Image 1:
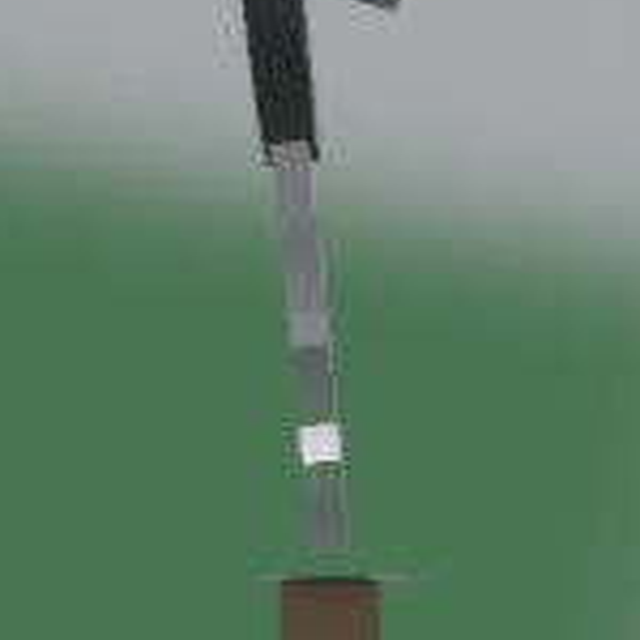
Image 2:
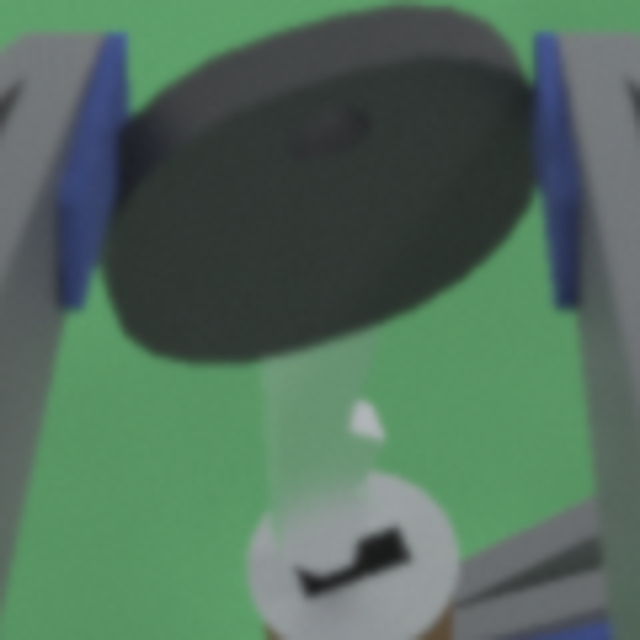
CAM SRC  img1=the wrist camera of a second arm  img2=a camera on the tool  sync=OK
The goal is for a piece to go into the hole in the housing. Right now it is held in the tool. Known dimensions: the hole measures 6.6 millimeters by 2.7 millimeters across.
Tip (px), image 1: [331, 550]
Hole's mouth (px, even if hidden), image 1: [331, 580]
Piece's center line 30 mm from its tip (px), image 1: [283, 73]
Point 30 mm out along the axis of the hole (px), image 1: [332, 94]
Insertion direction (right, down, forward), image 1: [0.00, 1.00, -0.06]
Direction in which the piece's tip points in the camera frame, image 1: [0.10, 0.99, -0.06]
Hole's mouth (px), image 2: [353, 562]
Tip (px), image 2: [329, 552]
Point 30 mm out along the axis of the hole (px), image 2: [328, 224]
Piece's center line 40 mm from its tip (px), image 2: [318, 138]
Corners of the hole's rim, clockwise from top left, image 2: [291, 562], [398, 524], [414, 562], [306, 601]
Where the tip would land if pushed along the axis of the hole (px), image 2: [331, 570]
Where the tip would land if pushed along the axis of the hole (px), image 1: [331, 580]

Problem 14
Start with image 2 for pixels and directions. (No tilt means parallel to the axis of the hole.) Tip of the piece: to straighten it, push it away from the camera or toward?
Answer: Toward

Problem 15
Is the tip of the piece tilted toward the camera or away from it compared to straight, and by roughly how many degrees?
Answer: Away from the camera, 6°

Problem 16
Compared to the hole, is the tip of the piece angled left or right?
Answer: Left.

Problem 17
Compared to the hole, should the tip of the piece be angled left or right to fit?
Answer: Right.

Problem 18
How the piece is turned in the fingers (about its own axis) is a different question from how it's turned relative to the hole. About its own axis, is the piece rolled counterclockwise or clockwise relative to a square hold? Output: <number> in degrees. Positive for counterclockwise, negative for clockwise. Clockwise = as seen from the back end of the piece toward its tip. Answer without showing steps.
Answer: 20

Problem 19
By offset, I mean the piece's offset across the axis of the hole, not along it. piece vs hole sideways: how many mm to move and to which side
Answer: 1.3 mm, right

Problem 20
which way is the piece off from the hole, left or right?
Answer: left
